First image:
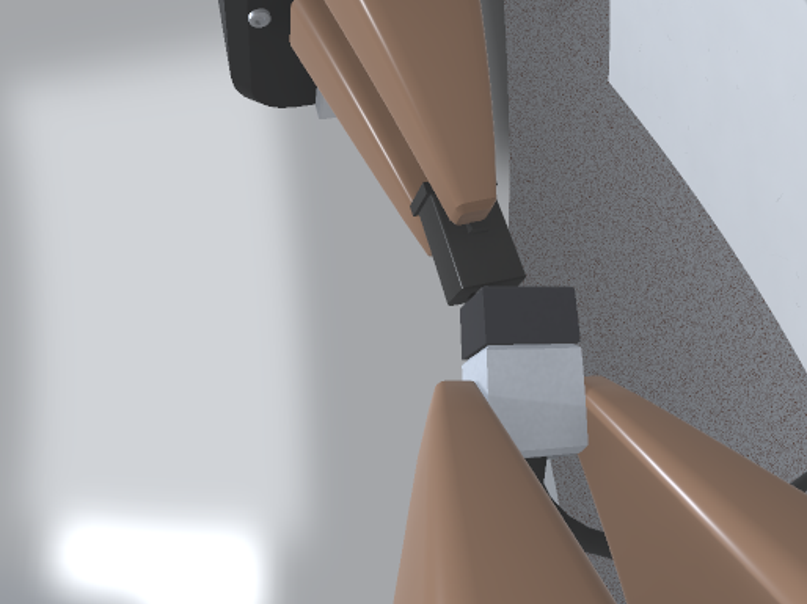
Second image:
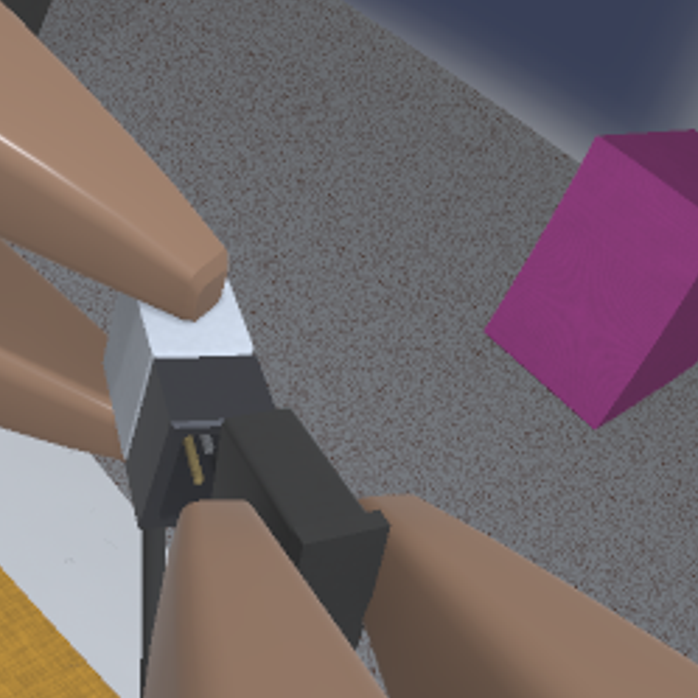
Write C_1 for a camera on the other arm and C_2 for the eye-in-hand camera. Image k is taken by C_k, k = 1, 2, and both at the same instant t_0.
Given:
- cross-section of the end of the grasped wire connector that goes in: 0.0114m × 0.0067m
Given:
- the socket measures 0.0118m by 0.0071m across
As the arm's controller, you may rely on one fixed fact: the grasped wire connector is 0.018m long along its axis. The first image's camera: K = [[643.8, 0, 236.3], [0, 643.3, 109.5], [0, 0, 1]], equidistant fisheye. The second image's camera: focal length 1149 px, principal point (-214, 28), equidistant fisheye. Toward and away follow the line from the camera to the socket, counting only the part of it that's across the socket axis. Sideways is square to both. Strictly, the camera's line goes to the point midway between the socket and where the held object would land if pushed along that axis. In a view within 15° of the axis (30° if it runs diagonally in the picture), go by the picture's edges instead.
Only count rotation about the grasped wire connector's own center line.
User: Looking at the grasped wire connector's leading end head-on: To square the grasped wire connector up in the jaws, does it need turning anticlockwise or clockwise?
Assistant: Anticlockwise
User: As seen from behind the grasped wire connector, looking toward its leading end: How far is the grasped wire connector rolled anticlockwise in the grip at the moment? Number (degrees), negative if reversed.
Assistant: 8
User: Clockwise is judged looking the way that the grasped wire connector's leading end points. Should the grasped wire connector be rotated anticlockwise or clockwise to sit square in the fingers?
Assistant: Clockwise
